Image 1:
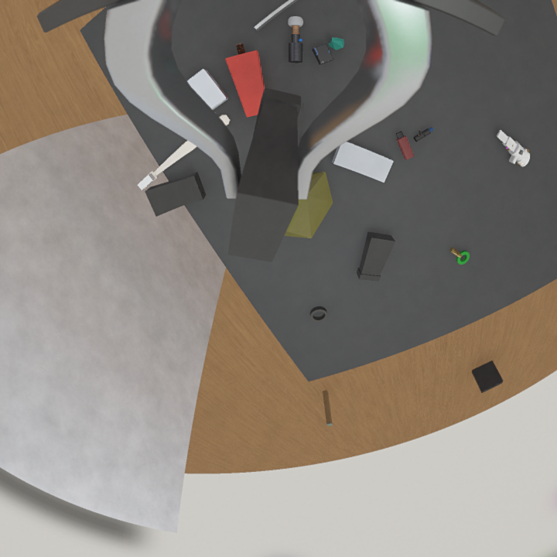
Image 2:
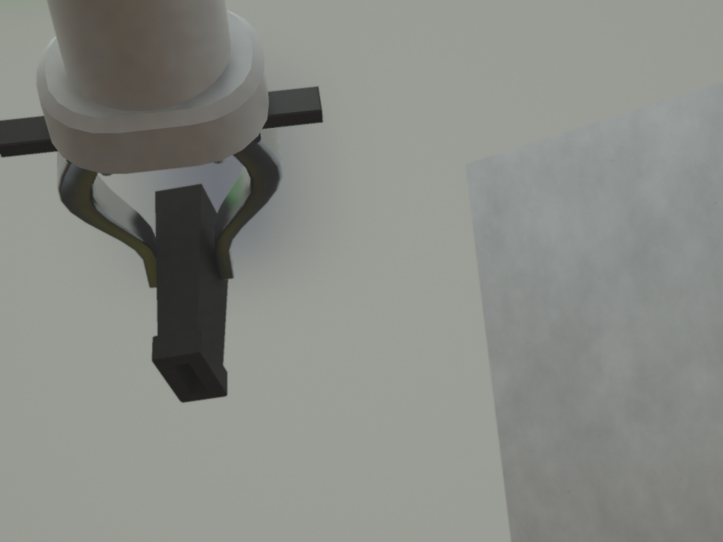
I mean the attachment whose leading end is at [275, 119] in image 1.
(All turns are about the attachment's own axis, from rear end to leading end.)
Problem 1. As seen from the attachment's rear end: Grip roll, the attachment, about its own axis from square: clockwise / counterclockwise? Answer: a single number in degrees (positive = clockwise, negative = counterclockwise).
+11
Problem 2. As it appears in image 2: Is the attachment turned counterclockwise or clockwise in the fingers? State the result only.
Counterclockwise
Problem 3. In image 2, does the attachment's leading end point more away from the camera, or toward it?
Toward
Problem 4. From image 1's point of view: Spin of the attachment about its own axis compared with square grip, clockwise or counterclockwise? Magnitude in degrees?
Clockwise, 11°
